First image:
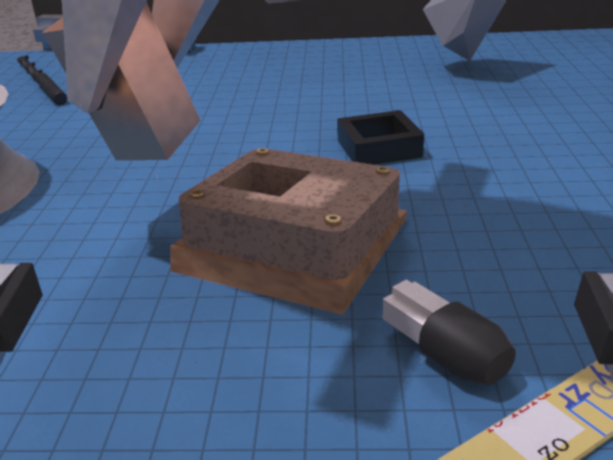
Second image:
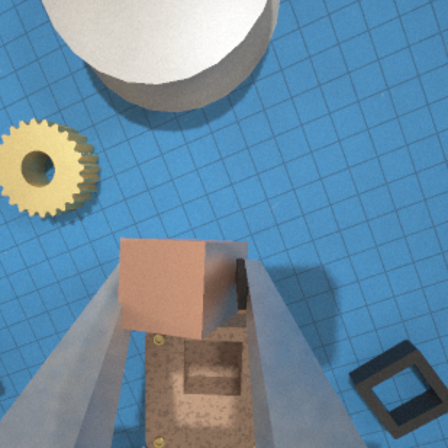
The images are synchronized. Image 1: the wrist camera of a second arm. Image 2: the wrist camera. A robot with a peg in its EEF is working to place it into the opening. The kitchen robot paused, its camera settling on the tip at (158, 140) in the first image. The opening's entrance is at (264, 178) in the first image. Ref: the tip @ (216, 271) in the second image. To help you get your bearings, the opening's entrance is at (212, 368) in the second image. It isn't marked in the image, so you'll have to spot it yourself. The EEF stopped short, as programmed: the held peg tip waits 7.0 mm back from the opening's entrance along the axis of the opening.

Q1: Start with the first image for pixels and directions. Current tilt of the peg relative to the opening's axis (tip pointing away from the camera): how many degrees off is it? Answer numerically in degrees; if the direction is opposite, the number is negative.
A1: 10
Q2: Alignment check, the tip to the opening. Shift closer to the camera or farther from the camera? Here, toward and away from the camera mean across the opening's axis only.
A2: Closer
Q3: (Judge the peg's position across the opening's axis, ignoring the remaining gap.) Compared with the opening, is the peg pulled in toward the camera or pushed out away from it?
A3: Pushed out
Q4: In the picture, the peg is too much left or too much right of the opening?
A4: Too much left
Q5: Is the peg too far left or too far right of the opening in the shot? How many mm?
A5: Left, 33.5 mm
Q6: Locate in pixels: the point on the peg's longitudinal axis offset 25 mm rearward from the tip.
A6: (125, 75)
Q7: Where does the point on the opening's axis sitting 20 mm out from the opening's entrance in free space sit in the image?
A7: (262, 117)
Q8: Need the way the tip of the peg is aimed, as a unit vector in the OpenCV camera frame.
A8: [0.29, 0.74, 0.60]
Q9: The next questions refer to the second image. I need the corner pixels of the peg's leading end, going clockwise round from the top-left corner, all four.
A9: (188, 239), (248, 241), (245, 306), (185, 300)
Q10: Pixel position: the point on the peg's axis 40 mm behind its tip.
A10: (170, 283)
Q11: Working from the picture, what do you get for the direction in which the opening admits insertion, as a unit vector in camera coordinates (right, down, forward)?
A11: [0.04, -0.17, 0.99]
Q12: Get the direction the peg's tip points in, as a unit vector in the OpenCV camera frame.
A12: [0.35, 0.01, 0.94]
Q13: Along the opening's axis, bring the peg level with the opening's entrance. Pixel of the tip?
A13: (215, 267)
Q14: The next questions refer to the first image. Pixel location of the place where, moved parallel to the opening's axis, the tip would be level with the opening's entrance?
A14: (160, 160)
